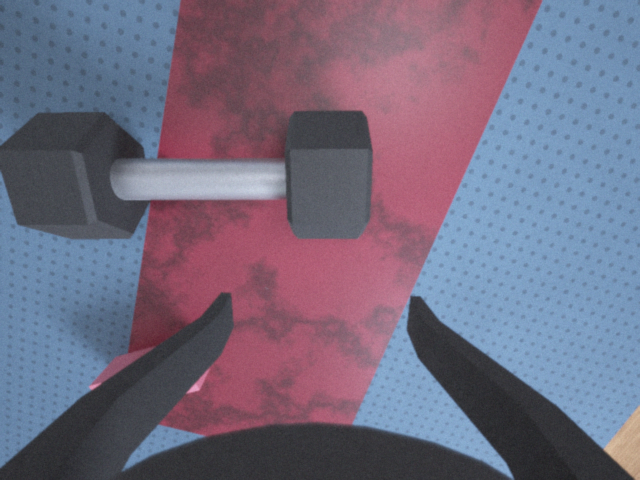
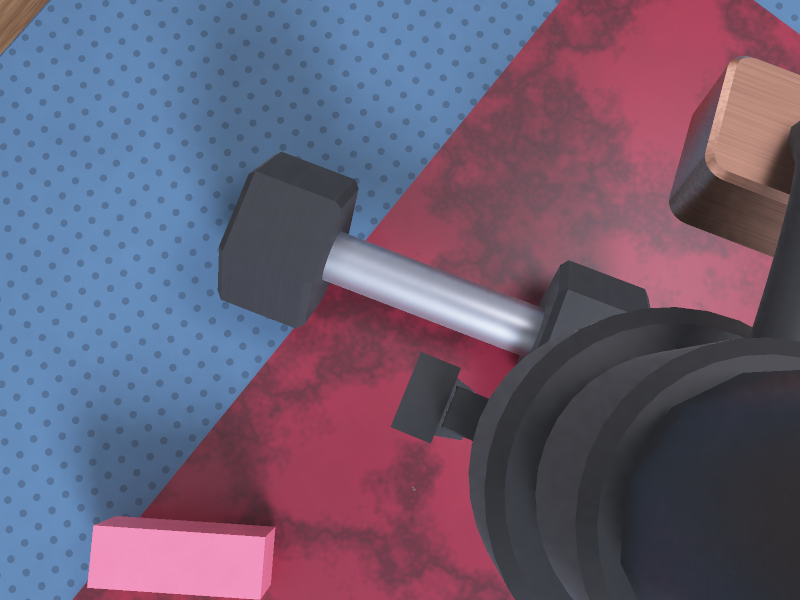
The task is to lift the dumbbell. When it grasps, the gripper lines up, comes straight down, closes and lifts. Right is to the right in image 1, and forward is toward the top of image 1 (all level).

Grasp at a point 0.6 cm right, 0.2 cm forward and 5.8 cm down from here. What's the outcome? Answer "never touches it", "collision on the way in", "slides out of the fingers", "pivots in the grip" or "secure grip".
never touches it
